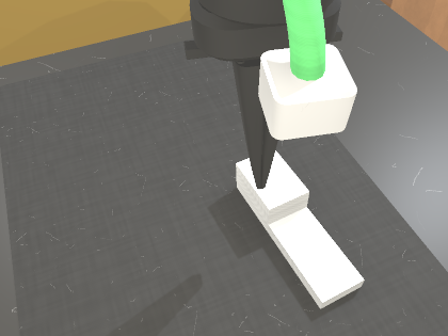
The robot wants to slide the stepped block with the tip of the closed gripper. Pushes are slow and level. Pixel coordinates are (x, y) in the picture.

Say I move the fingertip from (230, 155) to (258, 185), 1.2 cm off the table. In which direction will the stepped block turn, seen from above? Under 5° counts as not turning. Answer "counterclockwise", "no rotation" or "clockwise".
no rotation
